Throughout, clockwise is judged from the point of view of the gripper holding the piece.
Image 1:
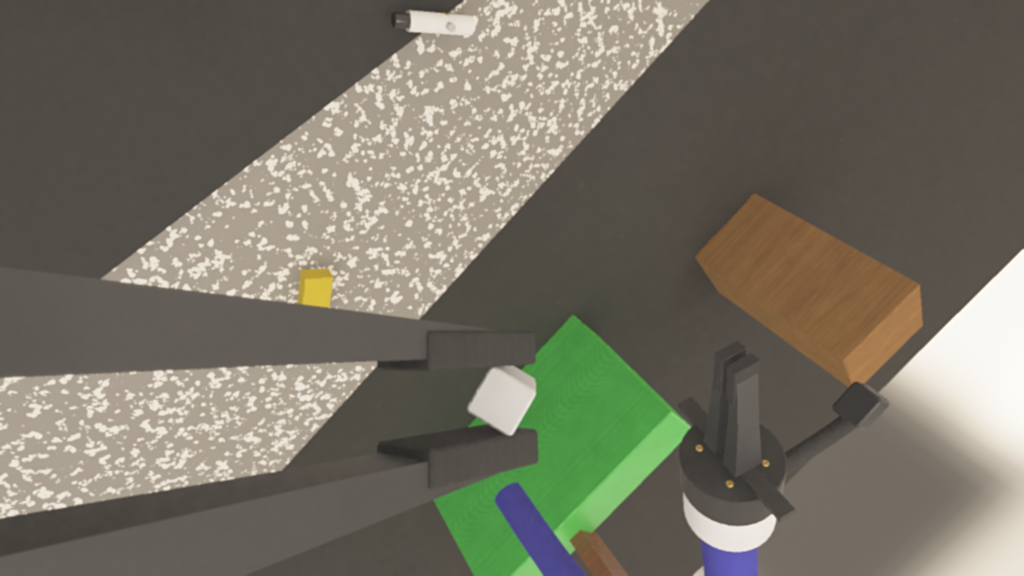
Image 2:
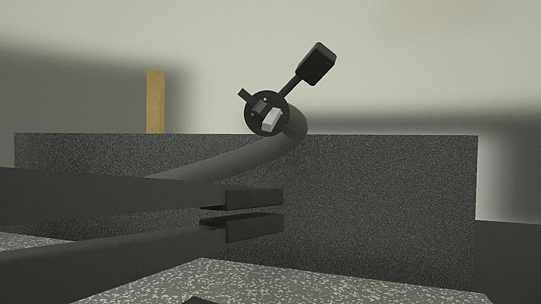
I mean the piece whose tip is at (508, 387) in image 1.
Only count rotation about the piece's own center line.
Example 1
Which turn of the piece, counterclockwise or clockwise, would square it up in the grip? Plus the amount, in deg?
Counterclockwise, 32°
